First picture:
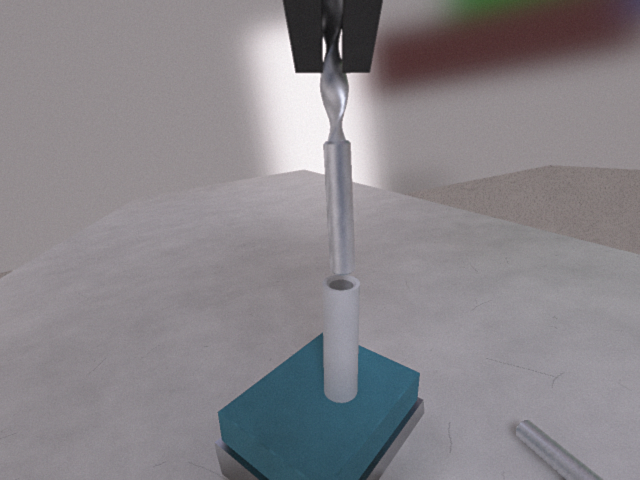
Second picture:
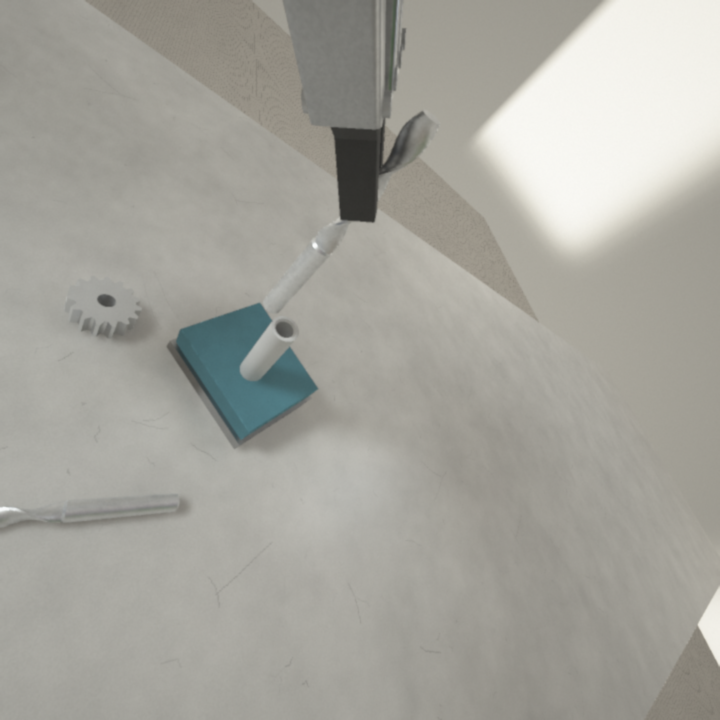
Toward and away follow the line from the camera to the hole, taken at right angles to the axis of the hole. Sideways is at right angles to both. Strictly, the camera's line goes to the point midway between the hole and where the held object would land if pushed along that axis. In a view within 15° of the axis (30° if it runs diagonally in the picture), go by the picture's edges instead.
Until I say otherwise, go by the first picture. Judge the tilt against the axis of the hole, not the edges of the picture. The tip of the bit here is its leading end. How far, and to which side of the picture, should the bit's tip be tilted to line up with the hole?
2.8° to the left

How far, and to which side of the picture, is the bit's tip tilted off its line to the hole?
2.8° to the right

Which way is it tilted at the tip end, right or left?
right

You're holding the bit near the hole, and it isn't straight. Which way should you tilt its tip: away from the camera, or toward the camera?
away

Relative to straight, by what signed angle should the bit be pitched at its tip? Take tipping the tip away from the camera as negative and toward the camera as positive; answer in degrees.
-4.4°

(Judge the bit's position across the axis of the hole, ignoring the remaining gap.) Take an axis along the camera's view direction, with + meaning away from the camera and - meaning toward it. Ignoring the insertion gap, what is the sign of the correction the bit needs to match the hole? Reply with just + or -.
+

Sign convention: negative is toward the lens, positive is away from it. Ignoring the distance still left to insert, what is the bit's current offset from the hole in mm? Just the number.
-11.4
